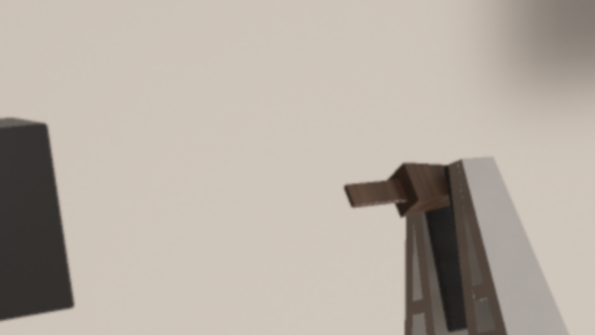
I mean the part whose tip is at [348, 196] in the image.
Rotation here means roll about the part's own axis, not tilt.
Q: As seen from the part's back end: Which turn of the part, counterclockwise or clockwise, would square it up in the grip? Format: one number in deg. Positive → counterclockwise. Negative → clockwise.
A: +17
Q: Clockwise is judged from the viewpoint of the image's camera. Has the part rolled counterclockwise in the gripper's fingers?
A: yes
